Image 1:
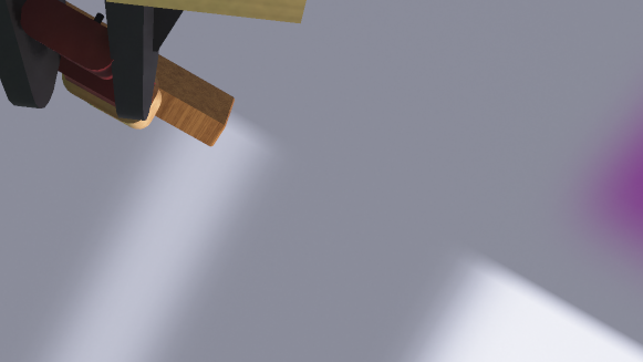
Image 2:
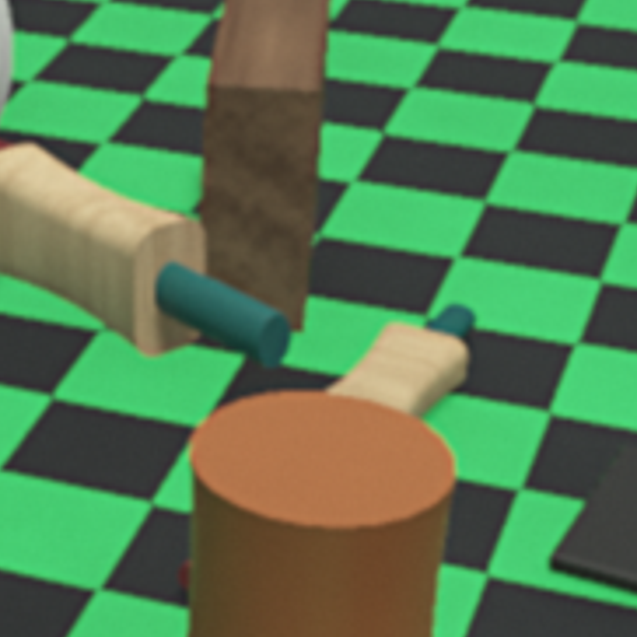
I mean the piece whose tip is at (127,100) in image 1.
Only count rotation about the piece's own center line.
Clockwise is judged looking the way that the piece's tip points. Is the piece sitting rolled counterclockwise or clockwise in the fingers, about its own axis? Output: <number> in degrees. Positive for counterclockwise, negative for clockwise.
-22

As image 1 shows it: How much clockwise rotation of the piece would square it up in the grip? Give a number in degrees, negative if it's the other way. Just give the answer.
-22
